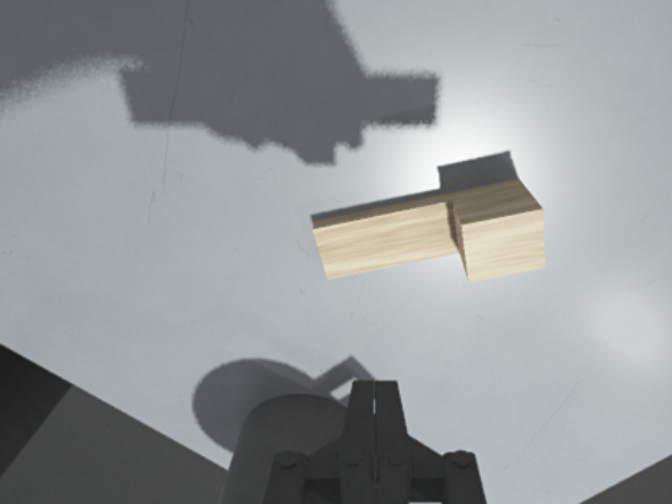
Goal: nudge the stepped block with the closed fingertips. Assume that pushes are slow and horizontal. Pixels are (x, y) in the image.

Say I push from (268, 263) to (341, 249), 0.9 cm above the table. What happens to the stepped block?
It slides along with almost no turn.
